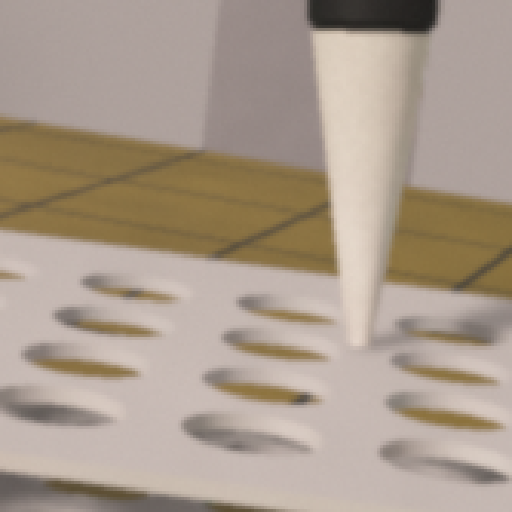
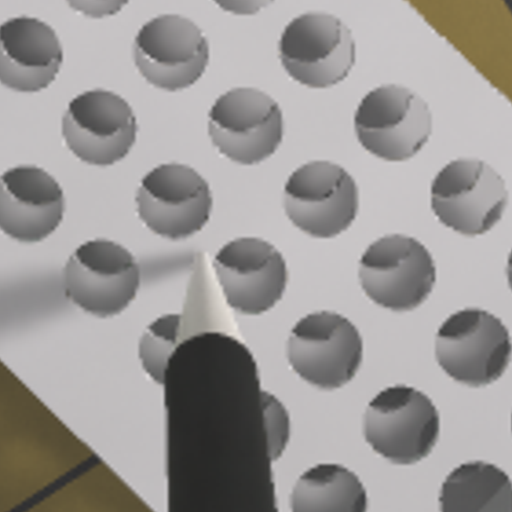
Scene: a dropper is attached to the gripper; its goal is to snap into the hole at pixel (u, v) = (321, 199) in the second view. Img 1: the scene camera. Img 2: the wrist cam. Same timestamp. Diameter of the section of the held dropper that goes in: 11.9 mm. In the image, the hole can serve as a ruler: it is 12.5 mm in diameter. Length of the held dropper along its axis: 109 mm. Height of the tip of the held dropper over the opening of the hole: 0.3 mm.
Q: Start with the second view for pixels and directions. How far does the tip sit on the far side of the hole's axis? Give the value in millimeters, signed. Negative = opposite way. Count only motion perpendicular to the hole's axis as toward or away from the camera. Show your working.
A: The second view: tip at [201, 258], hole at [321, 199]
The first view: tip at [359, 344], hole at [268, 385]
Let g be the gap along the axis, d the offset away from the second view's camera, and s the offset to the right in the second view
s ≈ -21.3 mm
In the second view it looks 2.0 mm out along the axis: 0.34 g + 0.93 d + 0.12 s = 2.0
In the first view it looks 5.3 mm out along the axis: 0.97 g + 0.15 d - 0.2 s = 5.3
Solving: g = 0.3 mm, d = 4.8 mm
Answer: 4.8

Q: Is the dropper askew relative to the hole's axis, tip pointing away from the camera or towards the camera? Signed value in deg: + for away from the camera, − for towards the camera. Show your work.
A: Tip at [201, 258]
50 mm back along its center line: [218, 463]
If it were straight, that would be at [215, 410]
The difference has a component of 55.0 px away from the camera
At about 8.1 px/mm, that's 55.0 / 8.1 = 6.8 mm
Its back end leans asin(6.8 / 50) = 8° that way, so its tip points towards the camera
Answer: -8
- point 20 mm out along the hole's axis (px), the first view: [295, 172]
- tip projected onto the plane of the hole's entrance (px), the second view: [201, 257]
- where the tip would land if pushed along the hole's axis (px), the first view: [359, 347]
